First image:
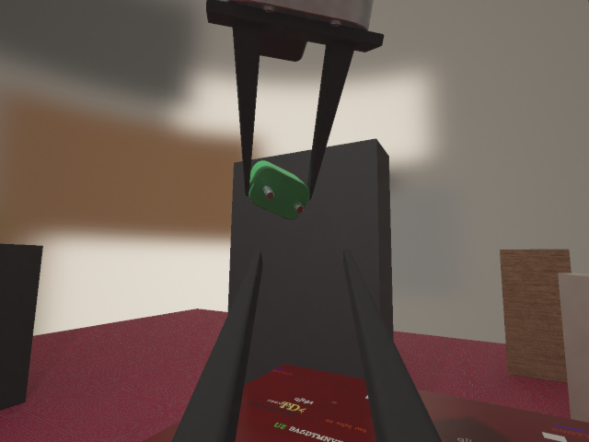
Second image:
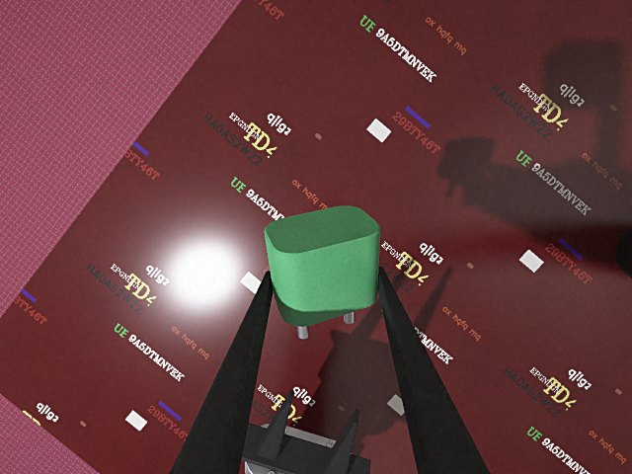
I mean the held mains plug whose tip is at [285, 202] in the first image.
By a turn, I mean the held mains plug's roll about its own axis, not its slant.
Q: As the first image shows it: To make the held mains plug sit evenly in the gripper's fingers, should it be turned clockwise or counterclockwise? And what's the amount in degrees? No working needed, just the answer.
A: 21° counterclockwise
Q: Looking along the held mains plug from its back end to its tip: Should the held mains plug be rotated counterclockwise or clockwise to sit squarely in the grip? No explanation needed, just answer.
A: Clockwise
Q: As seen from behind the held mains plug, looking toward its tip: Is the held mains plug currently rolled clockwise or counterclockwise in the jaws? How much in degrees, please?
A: 21° counterclockwise
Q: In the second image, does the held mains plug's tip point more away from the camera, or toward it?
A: Away
